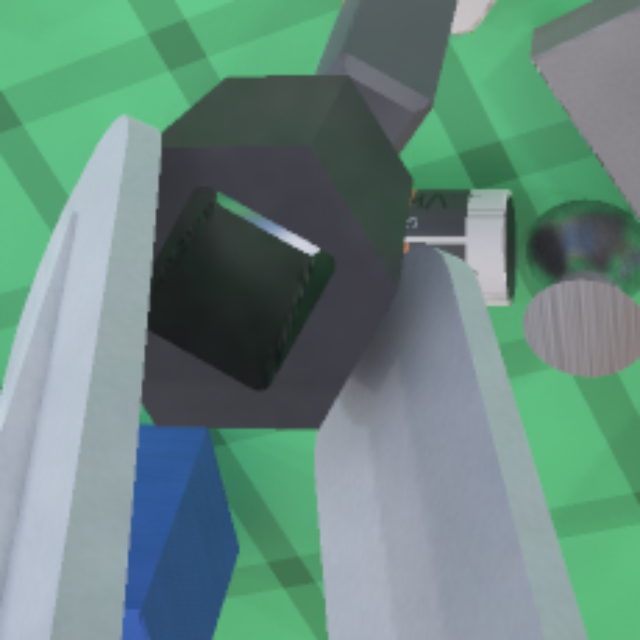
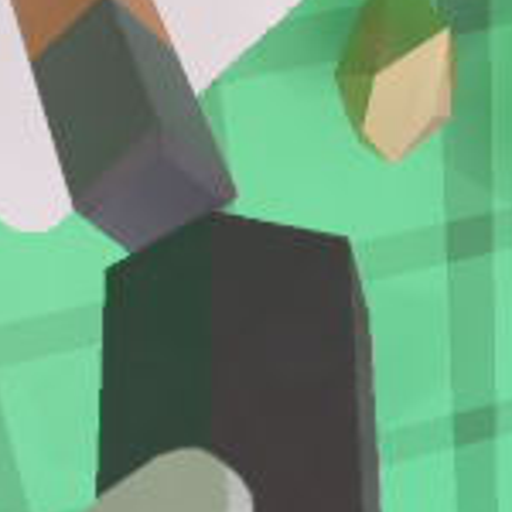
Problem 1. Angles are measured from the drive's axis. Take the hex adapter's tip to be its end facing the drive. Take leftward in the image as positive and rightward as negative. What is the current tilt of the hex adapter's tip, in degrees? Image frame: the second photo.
-17°

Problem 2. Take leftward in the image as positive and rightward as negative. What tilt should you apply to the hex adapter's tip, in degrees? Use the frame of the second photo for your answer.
17°

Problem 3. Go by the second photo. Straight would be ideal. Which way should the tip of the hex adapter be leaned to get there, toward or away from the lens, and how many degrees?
Away from the lens, 15°

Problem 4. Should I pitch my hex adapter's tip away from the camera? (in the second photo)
Yes.

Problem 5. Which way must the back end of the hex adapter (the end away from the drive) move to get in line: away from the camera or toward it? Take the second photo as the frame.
Toward it

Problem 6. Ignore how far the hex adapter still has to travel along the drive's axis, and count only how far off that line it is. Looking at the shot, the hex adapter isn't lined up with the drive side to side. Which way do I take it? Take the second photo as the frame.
Left

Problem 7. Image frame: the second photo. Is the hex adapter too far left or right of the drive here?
right

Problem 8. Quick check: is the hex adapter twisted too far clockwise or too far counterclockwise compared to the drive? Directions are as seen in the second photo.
counterclockwise

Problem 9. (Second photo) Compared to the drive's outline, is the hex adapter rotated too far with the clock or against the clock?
against

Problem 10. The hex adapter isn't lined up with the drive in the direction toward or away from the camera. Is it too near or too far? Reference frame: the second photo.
Too far

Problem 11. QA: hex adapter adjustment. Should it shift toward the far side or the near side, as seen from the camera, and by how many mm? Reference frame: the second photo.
Near side, 3 mm
